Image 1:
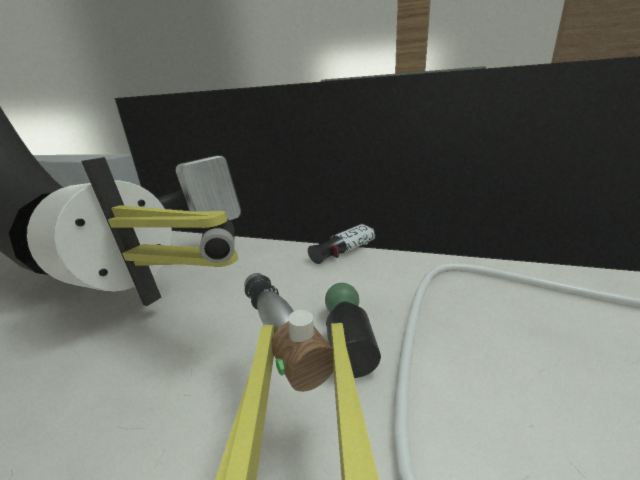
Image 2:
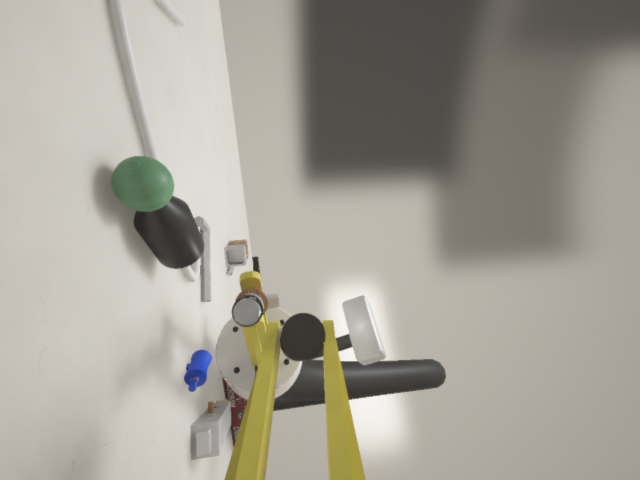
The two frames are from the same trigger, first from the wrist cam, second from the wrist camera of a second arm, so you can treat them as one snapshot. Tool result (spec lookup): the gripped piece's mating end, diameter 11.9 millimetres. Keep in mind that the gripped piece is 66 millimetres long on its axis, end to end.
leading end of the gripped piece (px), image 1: (254, 282)
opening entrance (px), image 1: (217, 248)
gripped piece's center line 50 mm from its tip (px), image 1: (295, 341)
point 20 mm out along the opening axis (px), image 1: (215, 268)
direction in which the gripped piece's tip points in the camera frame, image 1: [-0.49, -0.37, 0.79]
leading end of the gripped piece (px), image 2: (246, 312)
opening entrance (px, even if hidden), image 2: (298, 341)
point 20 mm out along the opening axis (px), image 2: (296, 345)
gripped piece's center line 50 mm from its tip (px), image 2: (251, 304)
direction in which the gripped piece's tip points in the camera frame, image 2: [0.17, -0.13, -0.98]
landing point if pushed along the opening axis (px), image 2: (246, 311)
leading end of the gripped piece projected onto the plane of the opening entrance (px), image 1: (254, 280)
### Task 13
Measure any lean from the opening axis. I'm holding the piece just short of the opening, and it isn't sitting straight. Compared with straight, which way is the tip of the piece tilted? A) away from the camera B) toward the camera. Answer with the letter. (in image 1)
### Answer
A
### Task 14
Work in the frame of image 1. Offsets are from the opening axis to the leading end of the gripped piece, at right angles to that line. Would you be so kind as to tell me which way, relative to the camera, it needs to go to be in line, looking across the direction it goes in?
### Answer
Toward the camera
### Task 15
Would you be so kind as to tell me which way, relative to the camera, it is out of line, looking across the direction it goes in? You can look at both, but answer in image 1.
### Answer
Away from the camera
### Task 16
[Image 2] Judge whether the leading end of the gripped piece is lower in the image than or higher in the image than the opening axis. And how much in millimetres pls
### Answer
higher, 12.5 mm
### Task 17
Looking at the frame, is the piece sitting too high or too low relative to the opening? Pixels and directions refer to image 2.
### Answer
Too high
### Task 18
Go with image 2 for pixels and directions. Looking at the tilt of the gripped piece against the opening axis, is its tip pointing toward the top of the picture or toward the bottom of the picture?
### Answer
down
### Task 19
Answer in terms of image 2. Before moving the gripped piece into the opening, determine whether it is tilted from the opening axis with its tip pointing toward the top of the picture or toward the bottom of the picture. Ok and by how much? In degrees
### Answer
down, 15.3°
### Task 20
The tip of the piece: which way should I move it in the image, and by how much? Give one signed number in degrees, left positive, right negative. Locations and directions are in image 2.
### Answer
2.6°
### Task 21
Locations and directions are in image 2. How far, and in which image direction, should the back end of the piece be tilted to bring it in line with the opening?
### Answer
2.6° to the right
